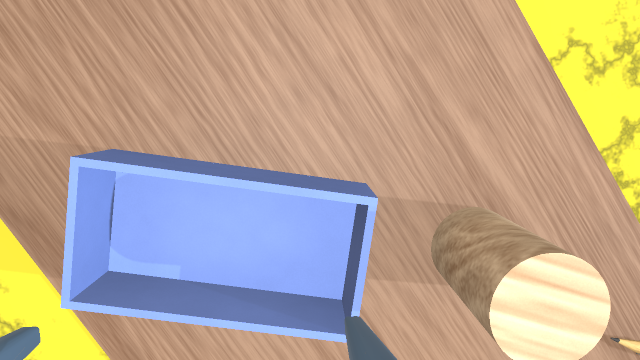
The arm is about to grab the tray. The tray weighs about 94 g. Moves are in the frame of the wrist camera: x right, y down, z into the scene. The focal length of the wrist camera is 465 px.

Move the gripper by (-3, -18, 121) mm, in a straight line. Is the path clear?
Yes

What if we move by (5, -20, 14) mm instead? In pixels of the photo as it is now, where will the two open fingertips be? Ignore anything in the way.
(85, 251) and (359, 243)

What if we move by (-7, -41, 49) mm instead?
(102, 178) and (319, 172)
